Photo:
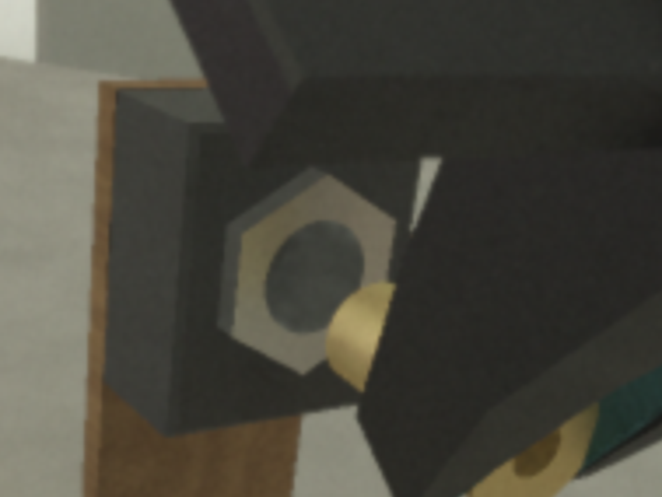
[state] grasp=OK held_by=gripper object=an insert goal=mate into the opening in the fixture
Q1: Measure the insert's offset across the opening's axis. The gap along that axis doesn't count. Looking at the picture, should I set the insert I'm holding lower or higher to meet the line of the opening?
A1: higher

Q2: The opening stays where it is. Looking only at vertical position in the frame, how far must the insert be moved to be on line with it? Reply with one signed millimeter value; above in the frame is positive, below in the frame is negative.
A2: +2.3 mm

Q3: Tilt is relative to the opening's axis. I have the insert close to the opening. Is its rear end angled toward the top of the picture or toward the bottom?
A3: Bottom

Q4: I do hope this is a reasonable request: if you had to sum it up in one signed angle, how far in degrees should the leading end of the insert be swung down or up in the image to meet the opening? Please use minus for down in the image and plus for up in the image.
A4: -3.7°

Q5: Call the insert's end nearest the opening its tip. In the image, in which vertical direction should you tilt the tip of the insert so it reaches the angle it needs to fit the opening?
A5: Down

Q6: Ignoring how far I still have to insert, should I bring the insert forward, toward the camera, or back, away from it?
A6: I should bring it forward.

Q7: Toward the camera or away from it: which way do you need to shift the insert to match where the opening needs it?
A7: Toward

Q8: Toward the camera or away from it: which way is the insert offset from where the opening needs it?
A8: Away

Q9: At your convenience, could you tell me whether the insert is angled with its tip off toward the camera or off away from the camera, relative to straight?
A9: Toward

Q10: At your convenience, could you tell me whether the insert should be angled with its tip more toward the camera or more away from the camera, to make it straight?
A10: Away
